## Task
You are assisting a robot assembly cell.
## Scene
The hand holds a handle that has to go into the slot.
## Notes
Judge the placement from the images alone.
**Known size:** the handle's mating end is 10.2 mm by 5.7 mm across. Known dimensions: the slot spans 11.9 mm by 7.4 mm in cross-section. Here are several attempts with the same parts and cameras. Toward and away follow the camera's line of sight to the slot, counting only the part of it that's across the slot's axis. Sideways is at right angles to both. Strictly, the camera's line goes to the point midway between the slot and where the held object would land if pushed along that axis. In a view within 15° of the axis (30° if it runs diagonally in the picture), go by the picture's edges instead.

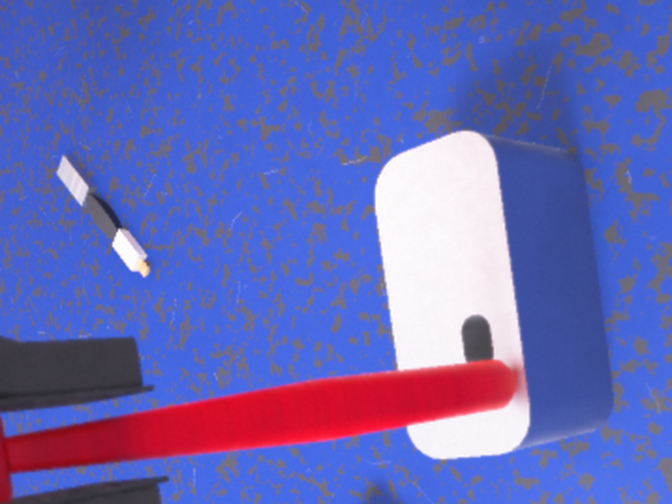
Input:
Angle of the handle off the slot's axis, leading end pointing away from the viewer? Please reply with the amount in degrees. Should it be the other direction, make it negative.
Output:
0
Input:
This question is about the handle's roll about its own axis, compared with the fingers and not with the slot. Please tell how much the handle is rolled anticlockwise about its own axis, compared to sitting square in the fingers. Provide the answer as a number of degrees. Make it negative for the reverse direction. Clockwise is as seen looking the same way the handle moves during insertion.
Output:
0
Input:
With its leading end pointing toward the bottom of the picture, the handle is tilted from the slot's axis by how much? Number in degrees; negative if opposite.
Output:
0
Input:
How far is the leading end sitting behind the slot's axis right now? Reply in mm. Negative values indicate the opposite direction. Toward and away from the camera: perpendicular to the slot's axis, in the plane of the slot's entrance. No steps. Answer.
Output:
-6.5
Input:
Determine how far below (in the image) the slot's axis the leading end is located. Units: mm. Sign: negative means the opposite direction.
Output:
9.1
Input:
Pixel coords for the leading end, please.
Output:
(508,382)
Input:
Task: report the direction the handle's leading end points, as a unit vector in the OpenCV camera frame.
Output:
[0.72, -0.13, 0.68]
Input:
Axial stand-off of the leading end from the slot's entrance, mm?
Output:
0.2 mm

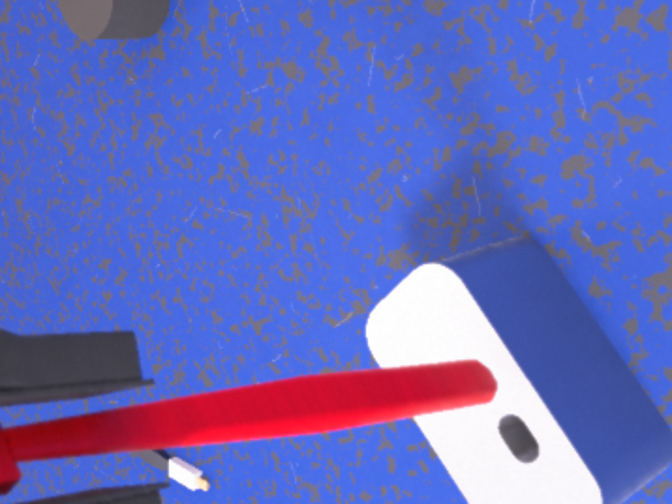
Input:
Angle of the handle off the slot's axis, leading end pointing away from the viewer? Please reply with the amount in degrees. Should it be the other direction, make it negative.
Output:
8
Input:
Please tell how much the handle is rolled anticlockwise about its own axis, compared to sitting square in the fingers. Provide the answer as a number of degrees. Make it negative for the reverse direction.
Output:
25
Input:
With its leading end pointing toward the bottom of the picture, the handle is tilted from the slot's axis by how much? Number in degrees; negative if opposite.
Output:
9
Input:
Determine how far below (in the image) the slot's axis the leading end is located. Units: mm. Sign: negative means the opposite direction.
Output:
-14.1
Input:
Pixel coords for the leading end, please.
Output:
(488,380)
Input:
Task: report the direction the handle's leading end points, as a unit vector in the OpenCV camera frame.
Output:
[0.69, -0.12, 0.72]
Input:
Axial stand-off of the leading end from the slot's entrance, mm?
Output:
6.5 mm

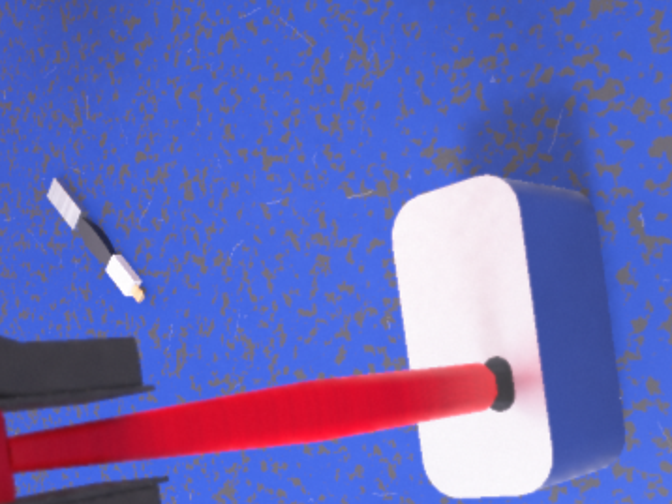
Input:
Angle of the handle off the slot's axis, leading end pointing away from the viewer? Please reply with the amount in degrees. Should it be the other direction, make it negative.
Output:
0
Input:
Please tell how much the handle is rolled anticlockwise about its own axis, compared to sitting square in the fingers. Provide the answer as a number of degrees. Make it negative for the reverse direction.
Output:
0
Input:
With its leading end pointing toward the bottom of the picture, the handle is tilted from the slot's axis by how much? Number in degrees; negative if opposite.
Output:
0
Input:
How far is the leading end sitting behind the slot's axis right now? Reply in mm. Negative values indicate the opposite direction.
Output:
0.0
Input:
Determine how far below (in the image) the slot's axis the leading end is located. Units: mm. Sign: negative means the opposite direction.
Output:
0.0
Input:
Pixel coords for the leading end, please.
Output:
(488,385)
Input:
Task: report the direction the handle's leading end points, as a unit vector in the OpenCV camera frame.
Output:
[0.69, -0.12, 0.72]
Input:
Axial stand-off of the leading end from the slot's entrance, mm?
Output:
3.8 mm
